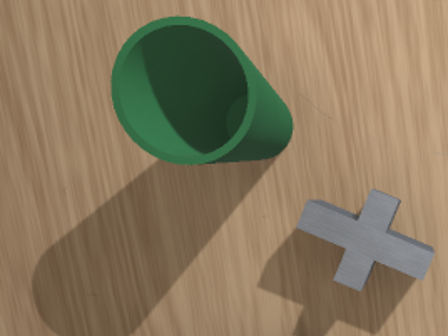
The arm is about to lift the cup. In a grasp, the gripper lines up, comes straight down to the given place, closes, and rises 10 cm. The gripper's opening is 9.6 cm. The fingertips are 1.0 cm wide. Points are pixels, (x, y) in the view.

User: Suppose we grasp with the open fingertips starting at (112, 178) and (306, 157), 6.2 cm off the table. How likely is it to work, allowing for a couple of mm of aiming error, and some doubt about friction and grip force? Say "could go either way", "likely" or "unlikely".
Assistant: unlikely
